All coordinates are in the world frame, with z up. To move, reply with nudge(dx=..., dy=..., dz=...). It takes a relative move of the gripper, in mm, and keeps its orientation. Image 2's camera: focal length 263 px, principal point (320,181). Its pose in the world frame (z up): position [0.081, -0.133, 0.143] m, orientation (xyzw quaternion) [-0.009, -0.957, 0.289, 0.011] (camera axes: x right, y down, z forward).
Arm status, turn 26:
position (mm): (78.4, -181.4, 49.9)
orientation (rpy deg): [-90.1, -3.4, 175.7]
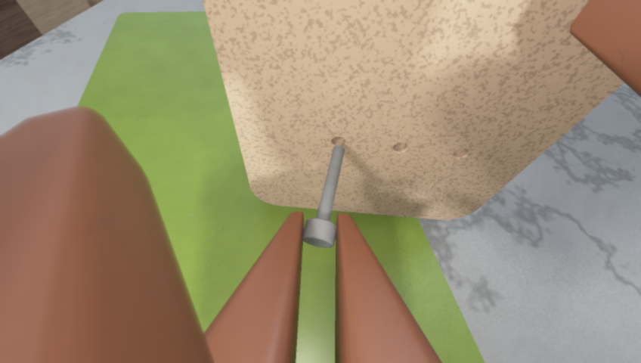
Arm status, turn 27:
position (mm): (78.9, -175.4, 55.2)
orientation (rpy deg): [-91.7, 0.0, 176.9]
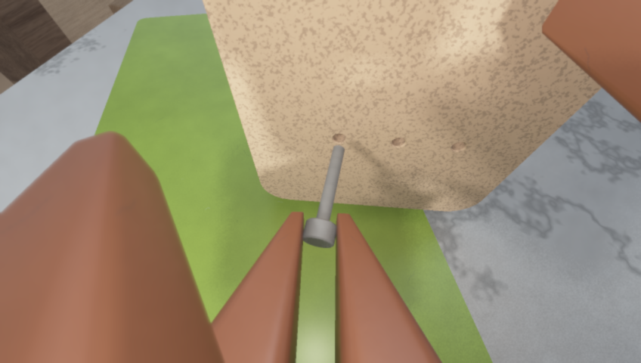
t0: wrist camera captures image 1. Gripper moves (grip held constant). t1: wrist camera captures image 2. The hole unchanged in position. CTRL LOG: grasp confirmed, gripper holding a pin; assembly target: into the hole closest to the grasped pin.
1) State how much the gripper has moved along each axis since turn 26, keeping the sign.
(0.5, 6.0, 5.3)

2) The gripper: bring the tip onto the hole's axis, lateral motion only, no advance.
nudge(dx=0.0, dy=0.0, dz=-2.5)
